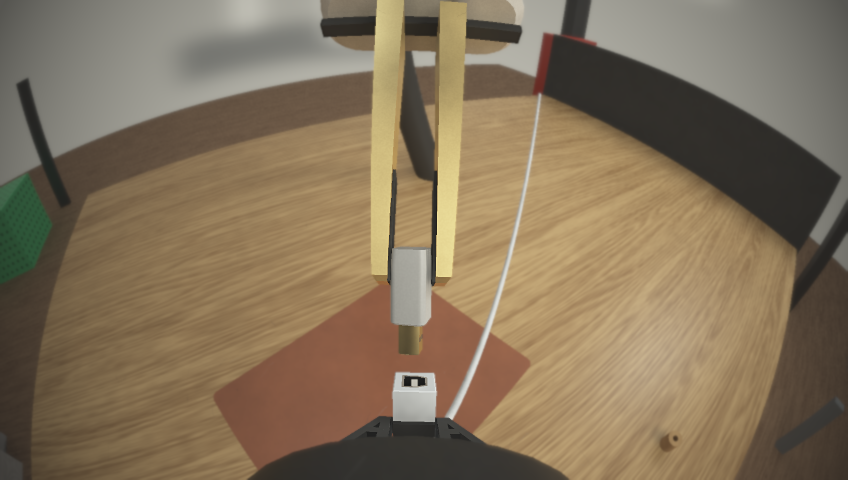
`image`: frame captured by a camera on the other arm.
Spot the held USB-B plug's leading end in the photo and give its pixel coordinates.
(411, 351)

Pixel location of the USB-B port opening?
(414, 381)

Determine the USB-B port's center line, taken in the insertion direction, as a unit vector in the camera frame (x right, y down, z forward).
[-0.03, 1.00, 0.06]

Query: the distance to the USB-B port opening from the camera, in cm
13.3 cm

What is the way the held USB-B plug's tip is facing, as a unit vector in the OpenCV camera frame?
[-0.01, 1.00, 0.05]

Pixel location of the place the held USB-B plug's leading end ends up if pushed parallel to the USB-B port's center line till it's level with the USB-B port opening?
(410, 377)

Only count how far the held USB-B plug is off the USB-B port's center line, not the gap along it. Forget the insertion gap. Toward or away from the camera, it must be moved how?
Toward the camera

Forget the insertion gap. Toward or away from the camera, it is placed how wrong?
Too far away from the camera

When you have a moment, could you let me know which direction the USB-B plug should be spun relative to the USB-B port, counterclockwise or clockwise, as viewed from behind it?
Counterclockwise

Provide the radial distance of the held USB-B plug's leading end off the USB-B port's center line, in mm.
3.7 mm
